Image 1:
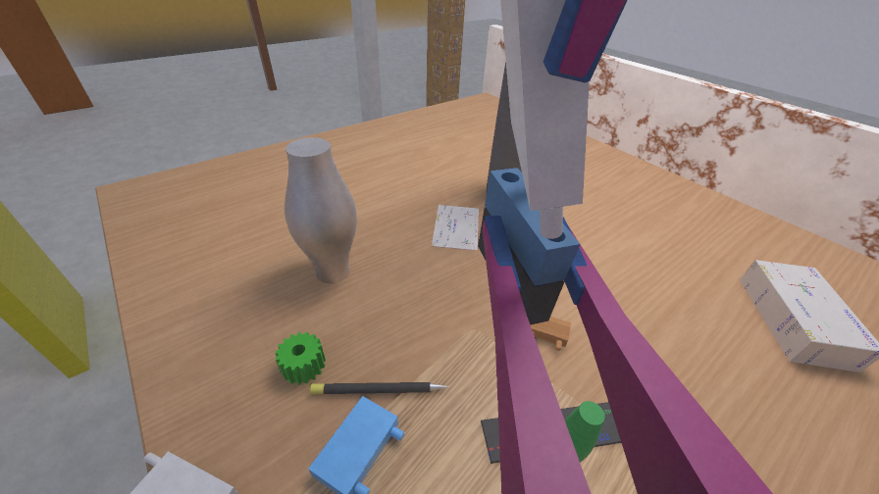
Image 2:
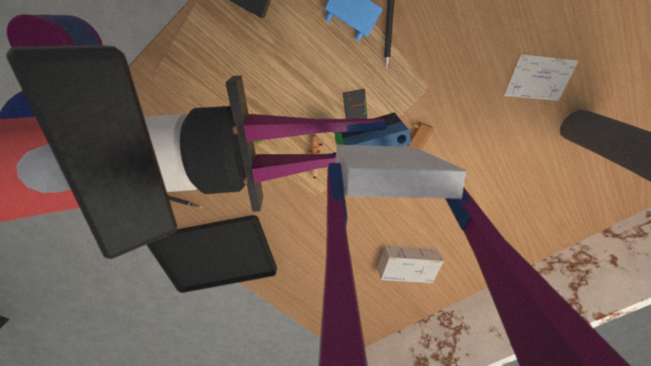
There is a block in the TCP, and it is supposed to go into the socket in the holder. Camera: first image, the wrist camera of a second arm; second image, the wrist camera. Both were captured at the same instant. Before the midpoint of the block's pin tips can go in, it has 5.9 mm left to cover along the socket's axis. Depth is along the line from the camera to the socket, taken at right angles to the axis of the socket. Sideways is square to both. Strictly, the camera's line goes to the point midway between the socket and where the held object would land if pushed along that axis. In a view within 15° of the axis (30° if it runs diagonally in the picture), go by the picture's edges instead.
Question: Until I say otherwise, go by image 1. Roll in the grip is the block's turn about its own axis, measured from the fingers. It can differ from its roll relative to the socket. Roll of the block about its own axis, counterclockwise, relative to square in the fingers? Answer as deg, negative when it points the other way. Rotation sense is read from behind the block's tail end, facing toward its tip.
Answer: 0

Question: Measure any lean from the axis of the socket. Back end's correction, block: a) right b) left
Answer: a

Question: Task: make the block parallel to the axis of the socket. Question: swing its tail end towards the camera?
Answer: no

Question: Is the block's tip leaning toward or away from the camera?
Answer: It's leaning away from the camera.

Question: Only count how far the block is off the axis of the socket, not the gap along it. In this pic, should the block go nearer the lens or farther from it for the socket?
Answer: Farther

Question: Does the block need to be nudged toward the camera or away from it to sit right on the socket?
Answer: Away from it

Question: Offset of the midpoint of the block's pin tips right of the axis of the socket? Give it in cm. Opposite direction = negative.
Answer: 0.3

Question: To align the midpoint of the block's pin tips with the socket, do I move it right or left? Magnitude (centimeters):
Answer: 0.3 cm left

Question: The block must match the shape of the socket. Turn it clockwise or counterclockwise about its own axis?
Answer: counterclockwise

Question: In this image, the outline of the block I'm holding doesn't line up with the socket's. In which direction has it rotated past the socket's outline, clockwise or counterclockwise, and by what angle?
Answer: Clockwise, 19°.

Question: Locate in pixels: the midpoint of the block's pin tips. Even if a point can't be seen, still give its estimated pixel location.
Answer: (542, 198)

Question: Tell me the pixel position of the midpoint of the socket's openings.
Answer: (530, 203)

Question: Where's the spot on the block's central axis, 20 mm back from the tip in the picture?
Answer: (540, 135)

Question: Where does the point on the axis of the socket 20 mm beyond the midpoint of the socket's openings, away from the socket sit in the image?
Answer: (546, 144)

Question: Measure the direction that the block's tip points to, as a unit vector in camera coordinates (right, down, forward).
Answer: [0.21, 0.72, 0.66]

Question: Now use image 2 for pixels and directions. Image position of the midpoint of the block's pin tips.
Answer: (370, 151)

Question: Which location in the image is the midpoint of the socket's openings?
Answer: (377, 145)

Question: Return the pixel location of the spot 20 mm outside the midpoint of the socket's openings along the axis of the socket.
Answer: (384, 160)

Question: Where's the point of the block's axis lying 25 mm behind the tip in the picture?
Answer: (379, 159)

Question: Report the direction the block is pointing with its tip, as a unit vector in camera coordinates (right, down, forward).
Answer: [-0.04, -0.28, 0.96]

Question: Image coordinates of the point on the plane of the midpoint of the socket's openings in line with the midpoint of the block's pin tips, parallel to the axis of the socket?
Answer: (368, 147)

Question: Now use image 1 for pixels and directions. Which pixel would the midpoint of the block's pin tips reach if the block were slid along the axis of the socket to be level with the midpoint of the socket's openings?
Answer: (537, 214)

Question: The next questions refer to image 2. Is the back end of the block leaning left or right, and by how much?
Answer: Right, 7°

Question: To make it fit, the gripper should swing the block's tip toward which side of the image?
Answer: Right
